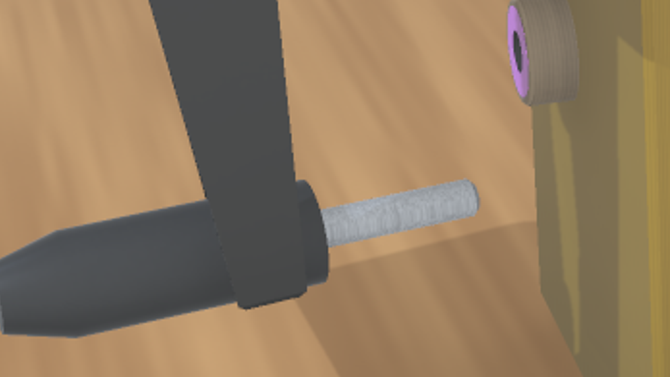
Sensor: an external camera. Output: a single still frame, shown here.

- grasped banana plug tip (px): (474, 196)
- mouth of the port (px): (517, 51)
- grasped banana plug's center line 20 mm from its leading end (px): (294, 235)
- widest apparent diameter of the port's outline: 43 px
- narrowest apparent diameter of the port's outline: 8 px
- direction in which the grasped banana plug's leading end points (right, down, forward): [0.94, -0.17, 0.29]
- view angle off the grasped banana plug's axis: 72 deg
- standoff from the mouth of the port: 7 mm
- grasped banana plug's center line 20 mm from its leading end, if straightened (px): (287, 221)
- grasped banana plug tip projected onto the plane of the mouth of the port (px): (538, 187)
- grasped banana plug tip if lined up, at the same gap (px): (455, 59)
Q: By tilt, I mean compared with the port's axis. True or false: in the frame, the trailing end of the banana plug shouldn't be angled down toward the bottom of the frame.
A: True
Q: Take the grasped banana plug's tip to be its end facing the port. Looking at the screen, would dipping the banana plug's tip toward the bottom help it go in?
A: Yes
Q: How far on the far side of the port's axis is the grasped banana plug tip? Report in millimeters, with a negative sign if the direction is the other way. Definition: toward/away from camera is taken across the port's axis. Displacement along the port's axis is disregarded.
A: -1
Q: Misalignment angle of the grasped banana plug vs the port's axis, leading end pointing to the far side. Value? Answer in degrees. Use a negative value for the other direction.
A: 9
